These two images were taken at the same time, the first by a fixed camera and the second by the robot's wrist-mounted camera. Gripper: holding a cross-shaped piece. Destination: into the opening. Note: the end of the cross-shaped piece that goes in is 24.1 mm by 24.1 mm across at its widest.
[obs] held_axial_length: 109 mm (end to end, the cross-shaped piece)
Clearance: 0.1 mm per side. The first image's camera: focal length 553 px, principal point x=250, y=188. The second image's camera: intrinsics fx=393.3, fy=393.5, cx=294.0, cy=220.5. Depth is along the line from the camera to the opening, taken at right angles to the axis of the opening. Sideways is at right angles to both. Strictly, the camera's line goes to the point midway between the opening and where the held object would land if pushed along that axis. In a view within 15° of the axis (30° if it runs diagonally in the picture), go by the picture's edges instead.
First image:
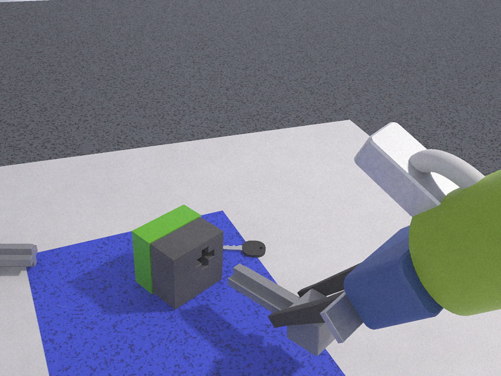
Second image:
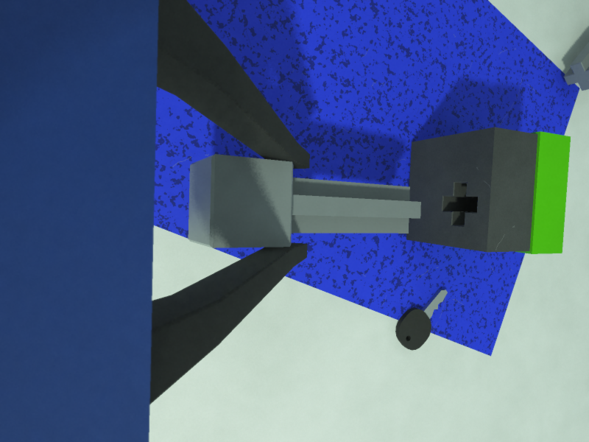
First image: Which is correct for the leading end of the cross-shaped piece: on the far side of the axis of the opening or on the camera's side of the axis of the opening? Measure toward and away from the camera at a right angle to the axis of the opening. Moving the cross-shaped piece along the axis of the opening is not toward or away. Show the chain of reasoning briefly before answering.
The first image: tip at x=236, y=275, opening at x=205, y=258
The second image: tip at x=404, y=210, opening at x=458, y=204
Let g be the gap along the axis, d the offset away from the first image's camera, and s the offset downward in the first image
s ≈ -3.2 mm
In the first image it looks 33.8 mm out along the axis: 0.83 g + 0.55 d = 33.8
In the second image it looks 4.6 mm across the axis (down is positive): 0.66 d - 0.76 s = 4.6
Solving: g = 38.5 mm, d = 3.3 mm
So: Far side

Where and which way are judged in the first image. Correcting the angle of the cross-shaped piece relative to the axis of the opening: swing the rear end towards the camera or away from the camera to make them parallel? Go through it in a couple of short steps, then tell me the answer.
Tip at x=236, y=275
50 mm back along its center line: x=276, y=299
If it were straight, that would be at x=276, y=302
The difference has a component of 1.4 px towards the camera
At about 0.48 px/mm, that's 1.4 / 0.48 = 2.9 mm
Its rear end leans asin(2.9 / 50) = 3° that way, so its tip points away from the camera
So: Away

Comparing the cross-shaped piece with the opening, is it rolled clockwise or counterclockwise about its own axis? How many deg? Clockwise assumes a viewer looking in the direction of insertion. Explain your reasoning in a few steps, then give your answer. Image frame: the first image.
Across its tip, its midline runs from x=227, y=281 to x=244, y=269
Matched to the opening, that would run from x=227, y=280 to x=244, y=269
So it's rolled about 2° counterclockwise
So: 2° counterclockwise

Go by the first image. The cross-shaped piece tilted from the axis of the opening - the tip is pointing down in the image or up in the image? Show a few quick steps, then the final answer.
Tip at x=236, y=275
50 mm back along its center line: x=276, y=299
If it were straight, that would be at x=276, y=302
The difference has a component of 2.5 px up in the image
At about 1.12 px/mm, that's 2.5 / 1.12 = 2.2 mm
Its rear end leans asin(2.2 / 50) = 3° that way, so its tip points down in the image
So: Down

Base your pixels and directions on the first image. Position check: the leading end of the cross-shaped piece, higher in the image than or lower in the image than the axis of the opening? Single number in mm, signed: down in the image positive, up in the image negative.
-3.2

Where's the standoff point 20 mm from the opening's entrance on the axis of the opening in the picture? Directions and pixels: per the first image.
x=219, y=267

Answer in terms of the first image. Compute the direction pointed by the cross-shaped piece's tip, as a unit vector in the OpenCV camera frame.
[-0.73, -0.34, 0.59]

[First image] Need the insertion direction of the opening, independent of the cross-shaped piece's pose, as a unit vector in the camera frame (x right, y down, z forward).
[-0.73, -0.40, 0.55]

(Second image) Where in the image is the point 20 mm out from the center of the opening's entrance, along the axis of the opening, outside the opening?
x=431, y=202

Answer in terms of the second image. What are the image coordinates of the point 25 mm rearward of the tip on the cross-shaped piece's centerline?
x=366, y=208

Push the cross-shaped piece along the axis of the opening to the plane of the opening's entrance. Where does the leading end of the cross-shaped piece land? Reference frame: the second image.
x=457, y=212

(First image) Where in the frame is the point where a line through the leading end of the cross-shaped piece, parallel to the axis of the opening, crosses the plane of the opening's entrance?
x=208, y=256
